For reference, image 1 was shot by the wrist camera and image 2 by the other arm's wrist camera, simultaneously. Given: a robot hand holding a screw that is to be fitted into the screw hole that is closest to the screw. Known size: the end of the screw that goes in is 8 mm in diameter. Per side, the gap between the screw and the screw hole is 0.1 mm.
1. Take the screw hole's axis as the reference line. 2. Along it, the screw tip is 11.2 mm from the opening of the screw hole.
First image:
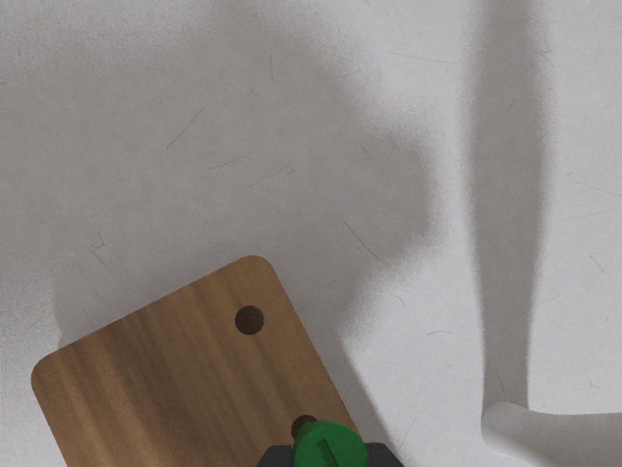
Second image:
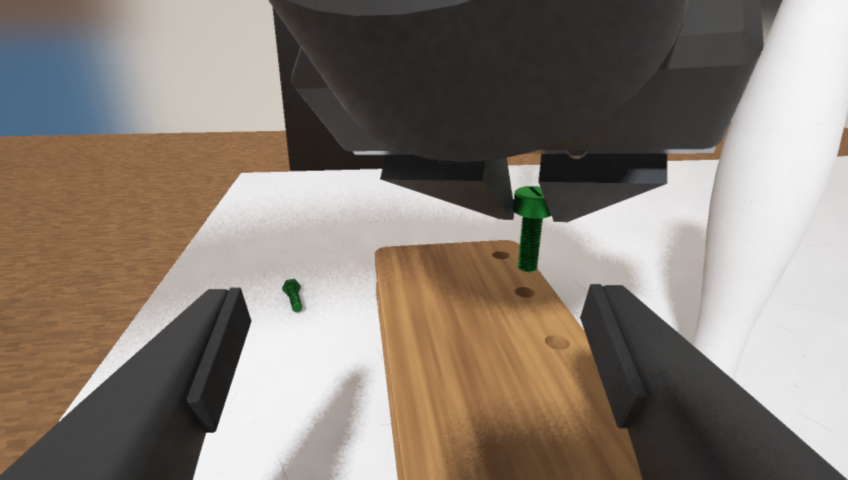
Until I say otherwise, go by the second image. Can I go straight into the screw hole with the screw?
Yes. It's lined up and straight, so guide it straight in.
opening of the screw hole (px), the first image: x=305, y=430
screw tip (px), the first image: x=311, y=437
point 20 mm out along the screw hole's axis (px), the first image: x=316, y=443
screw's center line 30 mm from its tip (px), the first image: x=330, y=462
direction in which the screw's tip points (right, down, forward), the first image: [-0.13, 0.19, 0.97]
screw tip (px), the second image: x=527, y=267
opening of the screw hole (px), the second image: x=524, y=292
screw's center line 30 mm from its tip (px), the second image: x=534, y=196
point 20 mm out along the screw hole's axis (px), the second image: x=529, y=247
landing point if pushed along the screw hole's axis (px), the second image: x=524, y=292
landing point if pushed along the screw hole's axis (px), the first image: x=306, y=430
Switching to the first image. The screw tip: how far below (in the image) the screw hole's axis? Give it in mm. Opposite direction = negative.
0.1
